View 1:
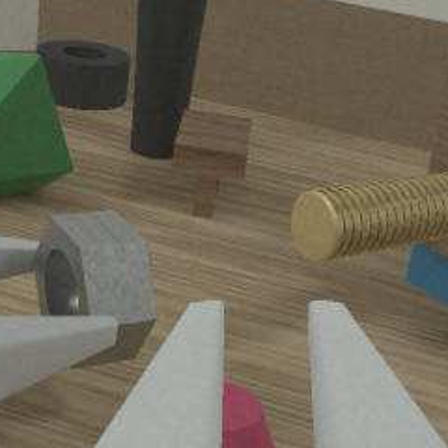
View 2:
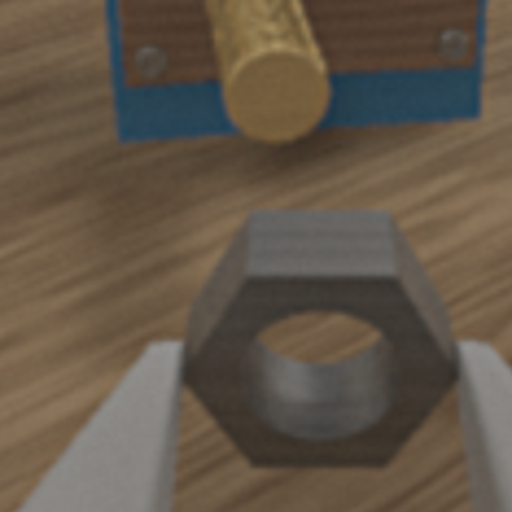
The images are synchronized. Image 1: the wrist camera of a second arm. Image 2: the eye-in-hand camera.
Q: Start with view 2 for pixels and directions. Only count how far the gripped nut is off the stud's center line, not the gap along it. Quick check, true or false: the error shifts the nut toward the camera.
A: False

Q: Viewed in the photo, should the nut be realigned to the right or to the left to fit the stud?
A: Right

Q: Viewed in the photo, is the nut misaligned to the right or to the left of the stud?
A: Left

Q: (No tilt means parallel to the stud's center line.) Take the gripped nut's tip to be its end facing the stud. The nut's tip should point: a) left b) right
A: a

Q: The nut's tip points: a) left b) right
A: b
